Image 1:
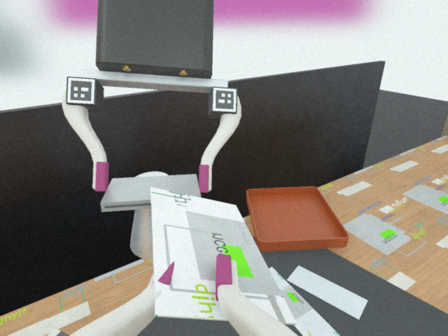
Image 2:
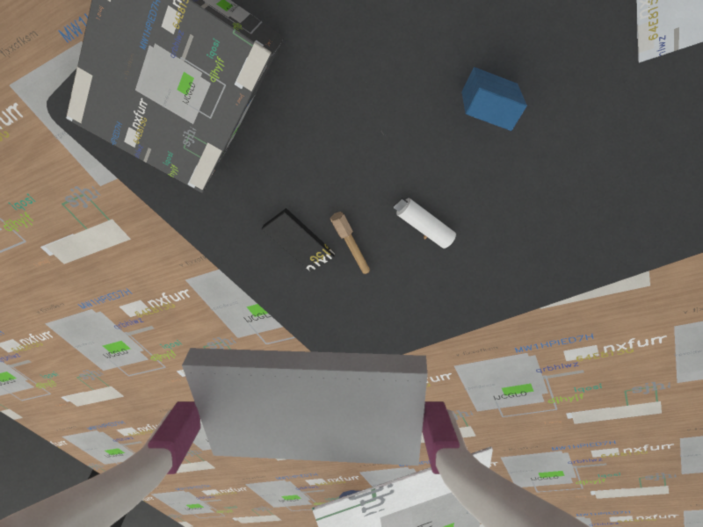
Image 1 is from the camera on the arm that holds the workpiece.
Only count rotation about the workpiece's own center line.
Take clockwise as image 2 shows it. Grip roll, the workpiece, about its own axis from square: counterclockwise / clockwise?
counterclockwise
